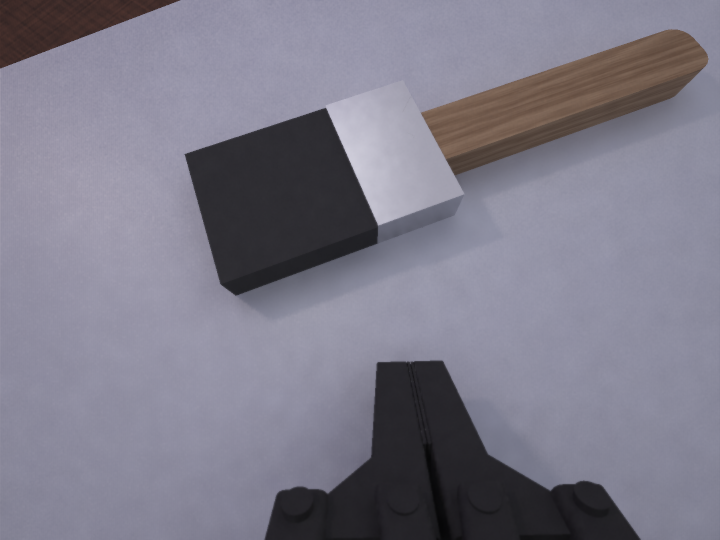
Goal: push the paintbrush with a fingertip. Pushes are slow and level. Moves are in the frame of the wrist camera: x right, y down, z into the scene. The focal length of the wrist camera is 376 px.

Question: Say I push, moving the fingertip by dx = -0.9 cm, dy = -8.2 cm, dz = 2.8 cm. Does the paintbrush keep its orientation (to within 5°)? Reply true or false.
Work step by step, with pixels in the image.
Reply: The push goes from [409, 395] to [370, 112].
In the image, it goes mostly up.
The center of mass is at [419, 151].
The push's line passes left of the center of mass.
Pushing up, left of the center of mass, turns it clockwise.
Answer: false

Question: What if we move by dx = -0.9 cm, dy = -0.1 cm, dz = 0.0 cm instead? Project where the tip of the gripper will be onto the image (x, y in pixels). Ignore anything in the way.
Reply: [374, 391]
